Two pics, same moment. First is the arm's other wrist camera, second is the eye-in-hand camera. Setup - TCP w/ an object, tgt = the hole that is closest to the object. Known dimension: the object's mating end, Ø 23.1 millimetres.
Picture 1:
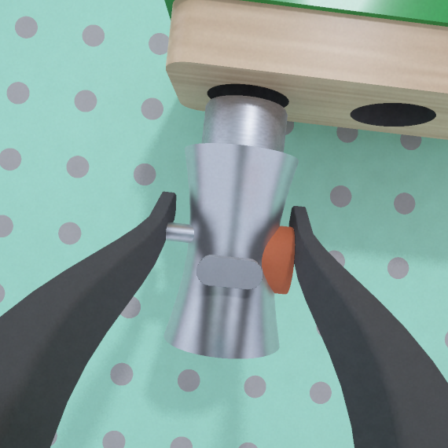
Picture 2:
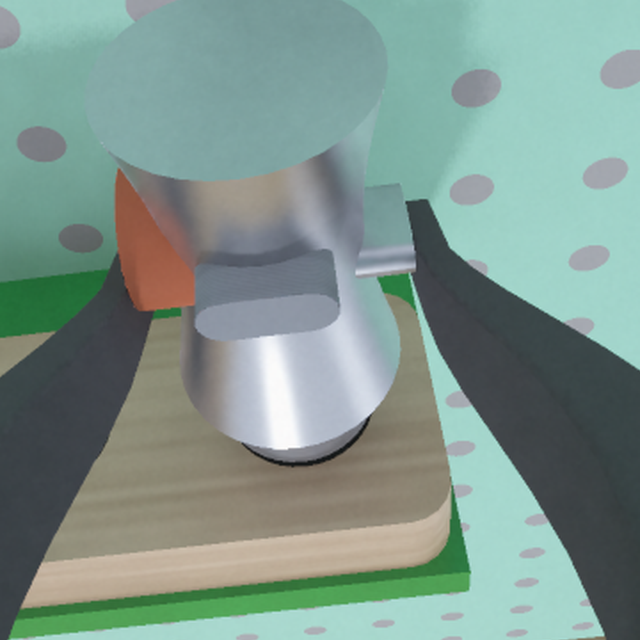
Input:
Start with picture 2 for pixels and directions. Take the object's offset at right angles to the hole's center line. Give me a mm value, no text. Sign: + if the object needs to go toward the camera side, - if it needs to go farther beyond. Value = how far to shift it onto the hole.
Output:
-1.6
